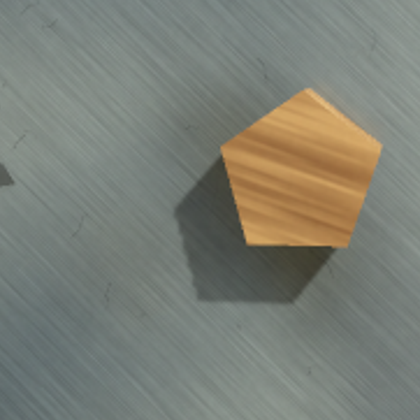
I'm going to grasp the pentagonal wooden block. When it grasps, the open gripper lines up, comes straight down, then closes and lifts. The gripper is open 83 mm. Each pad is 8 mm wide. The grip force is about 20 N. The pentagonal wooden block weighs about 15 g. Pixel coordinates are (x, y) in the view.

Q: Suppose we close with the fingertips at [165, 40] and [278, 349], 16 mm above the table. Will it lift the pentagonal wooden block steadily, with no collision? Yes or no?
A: No
